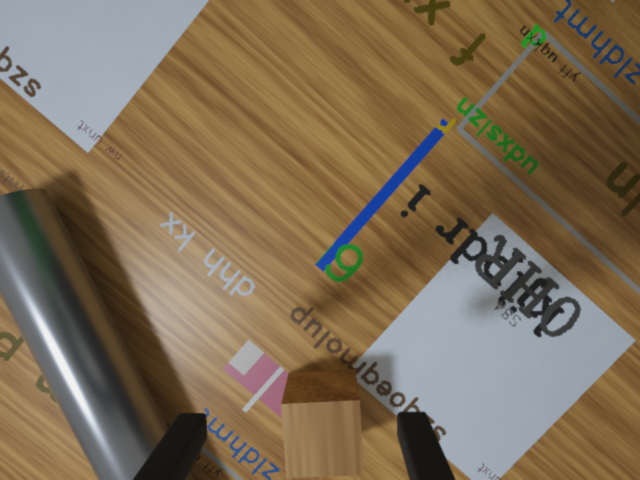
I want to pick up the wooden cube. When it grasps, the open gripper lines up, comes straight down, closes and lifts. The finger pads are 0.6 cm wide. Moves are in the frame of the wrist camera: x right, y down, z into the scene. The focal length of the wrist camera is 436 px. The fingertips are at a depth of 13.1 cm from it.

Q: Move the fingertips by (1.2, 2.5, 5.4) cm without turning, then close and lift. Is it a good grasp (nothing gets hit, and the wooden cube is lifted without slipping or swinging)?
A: Yes.
